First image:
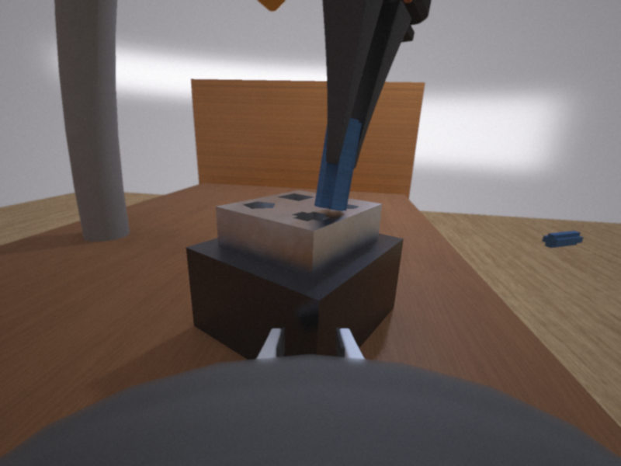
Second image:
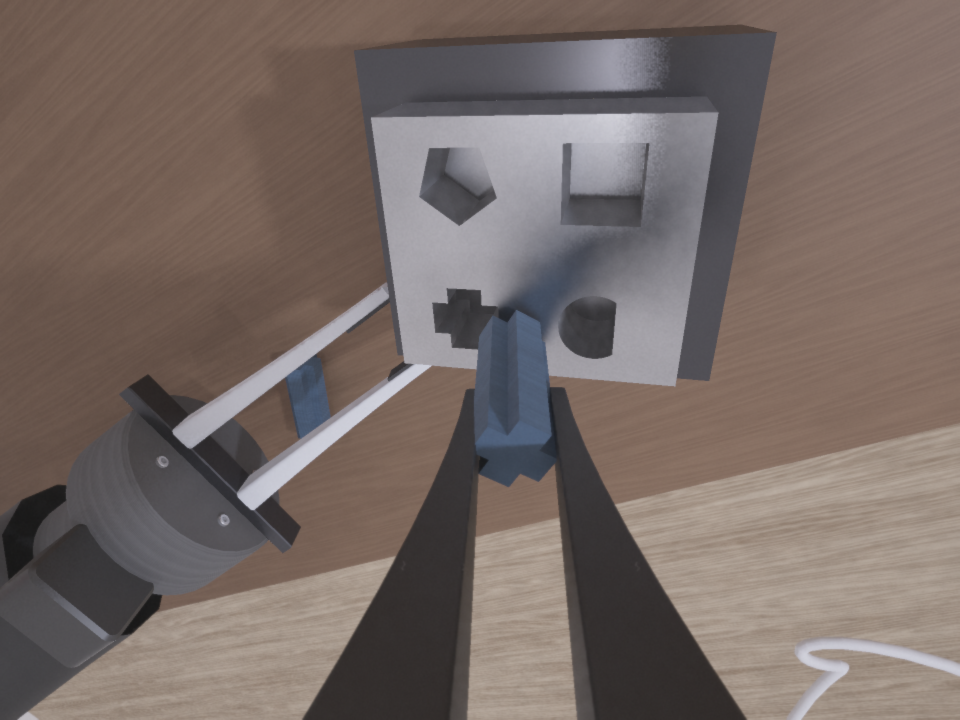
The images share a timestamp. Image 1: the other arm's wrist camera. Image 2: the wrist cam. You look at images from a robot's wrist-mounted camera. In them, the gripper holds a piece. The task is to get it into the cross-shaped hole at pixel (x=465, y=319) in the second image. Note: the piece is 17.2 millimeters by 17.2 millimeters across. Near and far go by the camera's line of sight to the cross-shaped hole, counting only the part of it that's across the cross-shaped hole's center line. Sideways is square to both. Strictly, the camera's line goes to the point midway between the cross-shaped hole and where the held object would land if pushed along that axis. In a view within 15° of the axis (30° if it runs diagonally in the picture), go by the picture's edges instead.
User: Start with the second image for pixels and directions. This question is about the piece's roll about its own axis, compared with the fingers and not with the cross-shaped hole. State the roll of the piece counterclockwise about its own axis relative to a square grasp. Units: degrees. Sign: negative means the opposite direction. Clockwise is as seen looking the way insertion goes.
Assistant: -32
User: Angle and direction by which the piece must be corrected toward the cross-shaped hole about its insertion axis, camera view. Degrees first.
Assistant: 32° counterclockwise
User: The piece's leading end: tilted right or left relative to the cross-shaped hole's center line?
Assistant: left
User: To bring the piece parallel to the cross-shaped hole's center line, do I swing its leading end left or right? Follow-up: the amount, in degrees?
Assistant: 10° right
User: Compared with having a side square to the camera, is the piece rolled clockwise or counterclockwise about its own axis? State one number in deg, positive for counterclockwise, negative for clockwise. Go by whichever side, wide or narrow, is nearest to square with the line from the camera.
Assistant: -32
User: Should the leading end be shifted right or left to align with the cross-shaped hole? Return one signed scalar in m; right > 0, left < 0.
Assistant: -0.0144
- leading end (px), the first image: (330, 208)
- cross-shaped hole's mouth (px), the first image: (310, 216)
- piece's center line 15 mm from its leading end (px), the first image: (334, 182)
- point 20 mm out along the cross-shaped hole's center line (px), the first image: (311, 179)
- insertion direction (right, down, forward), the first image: [-0.04, 0.95, 0.31]
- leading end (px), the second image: (512, 339)
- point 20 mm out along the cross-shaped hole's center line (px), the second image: (446, 355)
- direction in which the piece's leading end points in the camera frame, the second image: [0.04, -0.53, 0.85]
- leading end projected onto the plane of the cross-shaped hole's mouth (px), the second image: (513, 334)
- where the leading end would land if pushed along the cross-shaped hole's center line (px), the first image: (330, 212)
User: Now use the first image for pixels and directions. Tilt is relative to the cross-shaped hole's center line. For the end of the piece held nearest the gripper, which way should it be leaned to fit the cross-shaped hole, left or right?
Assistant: left
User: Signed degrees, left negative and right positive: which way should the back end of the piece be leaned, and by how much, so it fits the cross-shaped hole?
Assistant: -6°
